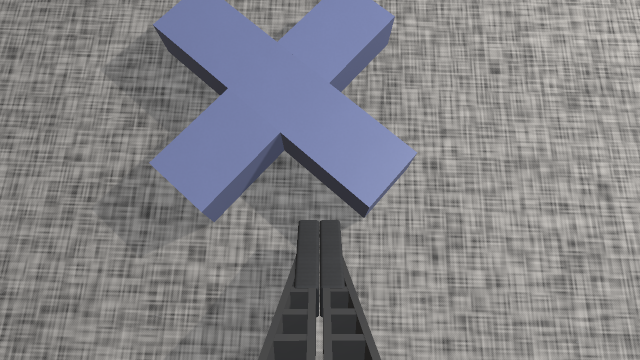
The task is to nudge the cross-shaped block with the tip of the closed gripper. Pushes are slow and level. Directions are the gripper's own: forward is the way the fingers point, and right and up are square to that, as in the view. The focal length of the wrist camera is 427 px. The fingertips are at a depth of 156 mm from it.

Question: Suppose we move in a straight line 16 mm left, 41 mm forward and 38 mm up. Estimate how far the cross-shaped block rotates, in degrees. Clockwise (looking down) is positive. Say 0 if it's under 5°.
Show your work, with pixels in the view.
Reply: The push goes from (319, 234) to (280, 96).
In the view, it goes mostly up.
The center of mass is at (280, 97).
The push's line passes through the center of mass.
Pushing up, through the center of mass, slides it with almost no turn.
Answer: 0
